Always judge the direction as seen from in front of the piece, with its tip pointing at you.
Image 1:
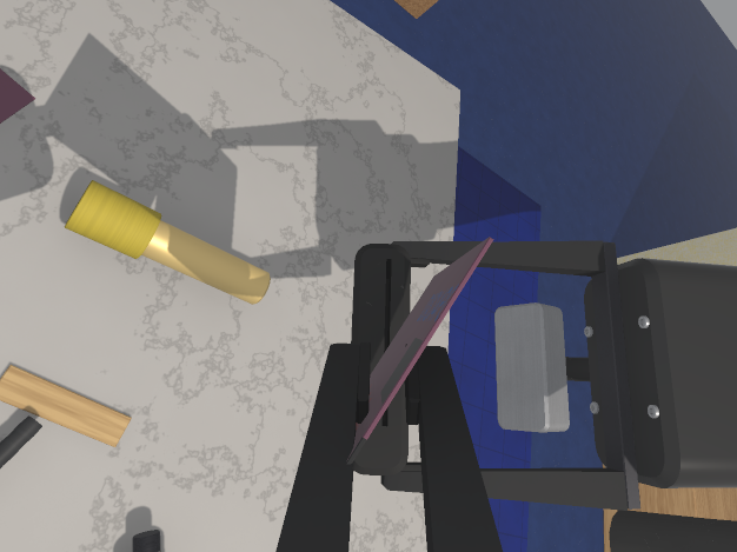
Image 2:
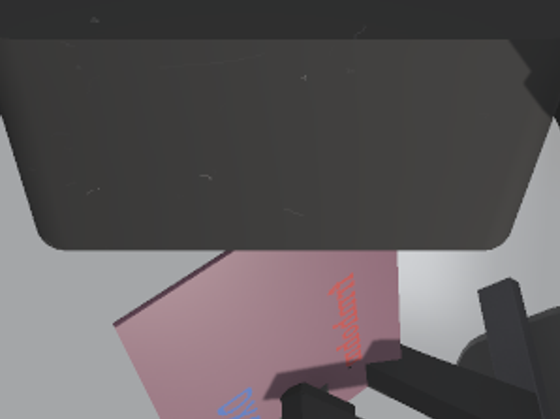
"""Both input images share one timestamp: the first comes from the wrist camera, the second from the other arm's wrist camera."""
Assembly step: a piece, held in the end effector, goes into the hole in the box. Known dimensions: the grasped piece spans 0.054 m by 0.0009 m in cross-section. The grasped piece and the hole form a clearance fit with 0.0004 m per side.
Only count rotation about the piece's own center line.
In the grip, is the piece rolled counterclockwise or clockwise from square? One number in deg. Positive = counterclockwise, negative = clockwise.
32

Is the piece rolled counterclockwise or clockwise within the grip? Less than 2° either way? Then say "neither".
Counterclockwise
